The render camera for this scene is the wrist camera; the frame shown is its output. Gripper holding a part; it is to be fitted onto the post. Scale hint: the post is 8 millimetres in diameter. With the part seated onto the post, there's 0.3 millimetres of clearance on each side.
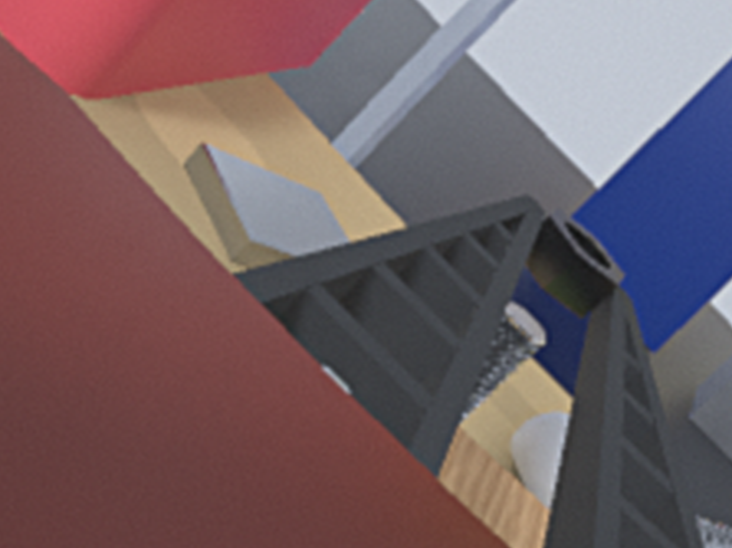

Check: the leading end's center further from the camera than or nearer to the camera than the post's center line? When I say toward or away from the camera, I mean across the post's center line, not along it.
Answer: nearer
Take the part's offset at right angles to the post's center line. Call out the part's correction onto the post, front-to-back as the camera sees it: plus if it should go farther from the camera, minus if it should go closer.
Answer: +4 mm
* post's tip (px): (526, 322)
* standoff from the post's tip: 8 mm
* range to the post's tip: 16.4 cm
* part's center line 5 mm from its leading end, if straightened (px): (578, 254)
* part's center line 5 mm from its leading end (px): (578, 254)
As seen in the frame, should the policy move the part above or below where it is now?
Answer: Below
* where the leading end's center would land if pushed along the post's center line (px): (512, 318)
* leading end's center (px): (552, 280)
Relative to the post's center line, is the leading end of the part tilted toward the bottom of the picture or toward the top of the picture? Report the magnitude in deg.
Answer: 0 deg
